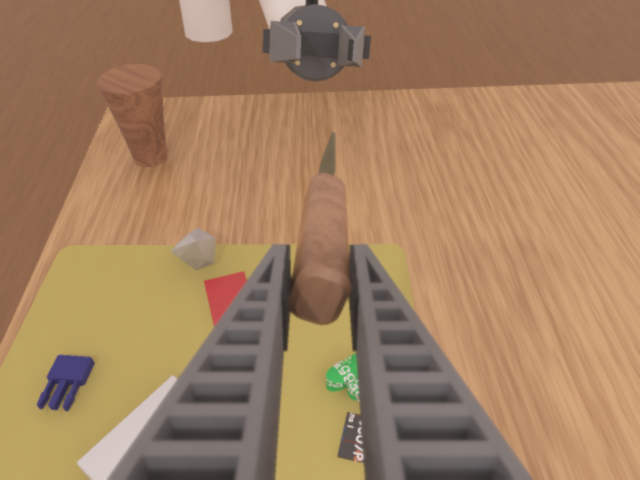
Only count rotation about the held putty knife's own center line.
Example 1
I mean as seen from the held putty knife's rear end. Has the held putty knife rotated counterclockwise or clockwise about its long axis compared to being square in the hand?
clockwise
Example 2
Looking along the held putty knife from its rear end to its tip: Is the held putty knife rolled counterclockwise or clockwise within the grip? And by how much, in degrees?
20.5 degrees clockwise
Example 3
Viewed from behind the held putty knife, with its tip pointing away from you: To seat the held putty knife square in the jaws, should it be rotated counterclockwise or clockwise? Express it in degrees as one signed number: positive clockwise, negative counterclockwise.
-20.5
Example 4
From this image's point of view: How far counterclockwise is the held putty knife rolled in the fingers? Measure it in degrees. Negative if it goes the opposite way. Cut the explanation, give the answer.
-20.5
